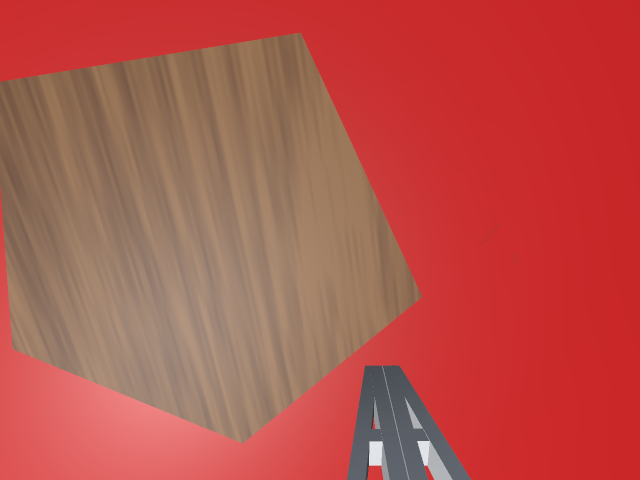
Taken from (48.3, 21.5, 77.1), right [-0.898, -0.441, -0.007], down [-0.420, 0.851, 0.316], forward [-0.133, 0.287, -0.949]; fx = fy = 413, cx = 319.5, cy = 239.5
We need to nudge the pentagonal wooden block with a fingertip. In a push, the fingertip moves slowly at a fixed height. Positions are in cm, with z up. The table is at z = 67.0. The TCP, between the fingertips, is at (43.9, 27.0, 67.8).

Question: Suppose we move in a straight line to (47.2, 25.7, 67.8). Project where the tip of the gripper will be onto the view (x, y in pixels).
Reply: (286, 284)

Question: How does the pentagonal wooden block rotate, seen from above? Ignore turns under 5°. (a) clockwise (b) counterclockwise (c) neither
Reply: c

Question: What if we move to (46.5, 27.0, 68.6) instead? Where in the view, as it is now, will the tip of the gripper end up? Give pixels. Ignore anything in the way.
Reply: (290, 355)
